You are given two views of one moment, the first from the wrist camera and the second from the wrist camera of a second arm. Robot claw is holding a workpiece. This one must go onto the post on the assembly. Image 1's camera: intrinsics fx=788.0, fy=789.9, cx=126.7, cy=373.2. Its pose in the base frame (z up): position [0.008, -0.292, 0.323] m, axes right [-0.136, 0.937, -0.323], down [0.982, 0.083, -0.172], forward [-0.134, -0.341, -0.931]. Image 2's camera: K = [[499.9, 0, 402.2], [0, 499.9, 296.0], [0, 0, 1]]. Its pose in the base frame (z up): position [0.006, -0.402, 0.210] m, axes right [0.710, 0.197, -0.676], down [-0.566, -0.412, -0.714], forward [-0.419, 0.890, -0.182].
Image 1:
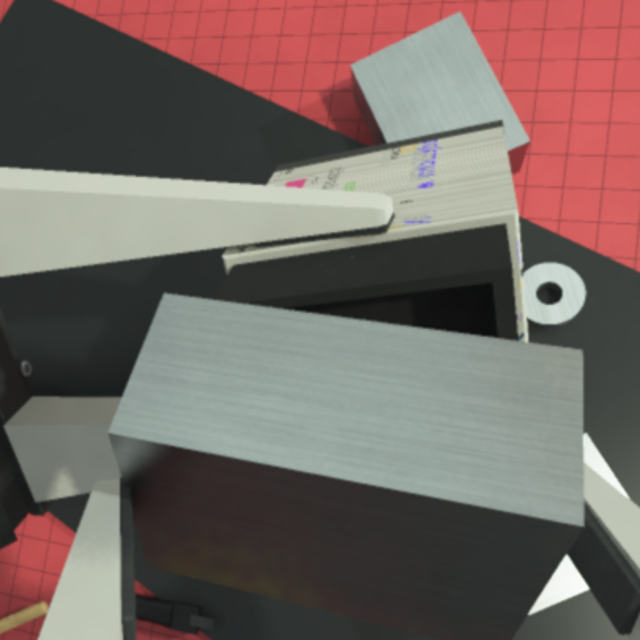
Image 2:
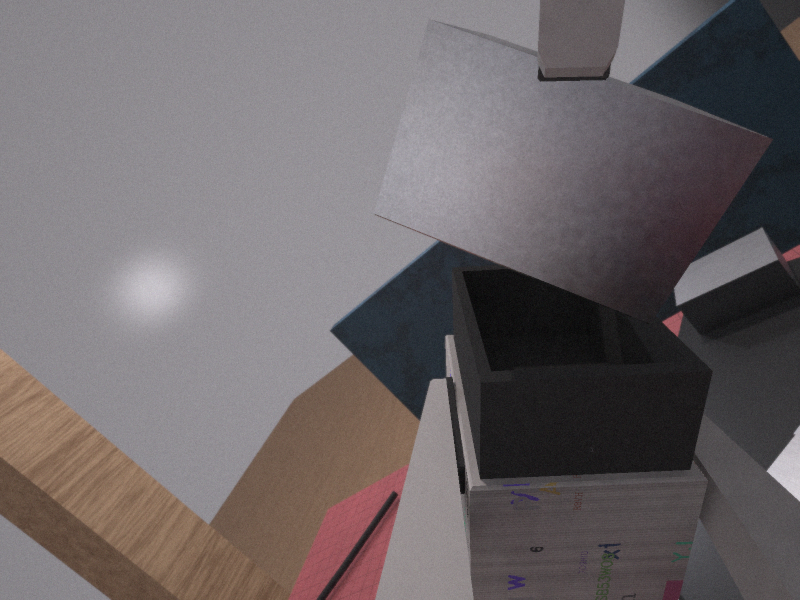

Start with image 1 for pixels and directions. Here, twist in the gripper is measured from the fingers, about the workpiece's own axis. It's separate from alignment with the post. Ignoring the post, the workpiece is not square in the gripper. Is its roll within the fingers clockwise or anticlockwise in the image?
Anticlockwise

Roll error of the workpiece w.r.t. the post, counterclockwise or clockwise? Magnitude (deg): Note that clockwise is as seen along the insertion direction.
16° clockwise

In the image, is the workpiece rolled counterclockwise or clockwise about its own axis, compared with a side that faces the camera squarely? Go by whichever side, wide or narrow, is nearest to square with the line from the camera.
Counterclockwise

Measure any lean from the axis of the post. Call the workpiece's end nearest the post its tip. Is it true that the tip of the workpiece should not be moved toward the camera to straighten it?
Yes

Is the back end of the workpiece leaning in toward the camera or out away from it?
away

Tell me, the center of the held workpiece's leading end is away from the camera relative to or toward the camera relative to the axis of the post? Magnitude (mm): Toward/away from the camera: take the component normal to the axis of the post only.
7 mm toward

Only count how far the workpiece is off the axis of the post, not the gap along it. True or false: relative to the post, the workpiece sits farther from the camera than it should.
False

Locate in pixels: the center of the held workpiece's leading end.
(347, 404)

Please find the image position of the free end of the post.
(364, 379)

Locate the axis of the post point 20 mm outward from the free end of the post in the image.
(354, 437)

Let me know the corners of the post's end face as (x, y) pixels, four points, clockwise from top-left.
(208, 306), (512, 267), (528, 454), (251, 465)

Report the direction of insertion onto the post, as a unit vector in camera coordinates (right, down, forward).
[0.33, -0.50, 0.80]

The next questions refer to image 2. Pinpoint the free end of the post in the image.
(551, 307)

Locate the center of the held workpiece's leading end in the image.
(521, 213)

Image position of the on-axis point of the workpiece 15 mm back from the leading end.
(553, 139)

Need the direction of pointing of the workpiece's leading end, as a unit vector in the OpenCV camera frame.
[-0.29, 0.82, 0.49]

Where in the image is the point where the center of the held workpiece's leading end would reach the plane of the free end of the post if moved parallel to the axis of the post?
(517, 308)

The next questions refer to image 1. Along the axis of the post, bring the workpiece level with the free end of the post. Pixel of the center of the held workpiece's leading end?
(359, 345)

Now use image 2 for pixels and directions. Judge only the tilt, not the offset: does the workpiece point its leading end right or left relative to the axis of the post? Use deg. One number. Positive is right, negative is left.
-21
